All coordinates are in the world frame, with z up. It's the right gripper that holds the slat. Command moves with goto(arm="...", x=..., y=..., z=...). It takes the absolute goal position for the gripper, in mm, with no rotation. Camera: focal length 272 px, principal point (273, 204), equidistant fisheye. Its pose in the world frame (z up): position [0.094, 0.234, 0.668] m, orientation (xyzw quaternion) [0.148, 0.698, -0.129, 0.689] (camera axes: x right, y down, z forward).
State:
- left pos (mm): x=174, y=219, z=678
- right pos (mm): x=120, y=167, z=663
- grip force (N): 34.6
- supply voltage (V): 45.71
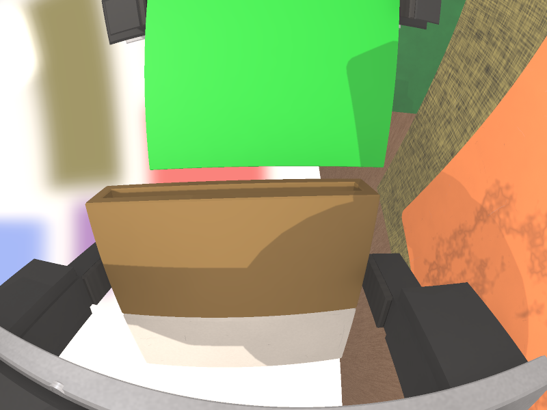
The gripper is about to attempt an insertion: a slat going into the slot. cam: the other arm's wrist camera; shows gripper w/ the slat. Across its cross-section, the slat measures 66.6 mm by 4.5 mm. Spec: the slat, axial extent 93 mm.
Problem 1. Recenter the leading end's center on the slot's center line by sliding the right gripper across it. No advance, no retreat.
goto(arm="right", x=114, y=173, z=675)
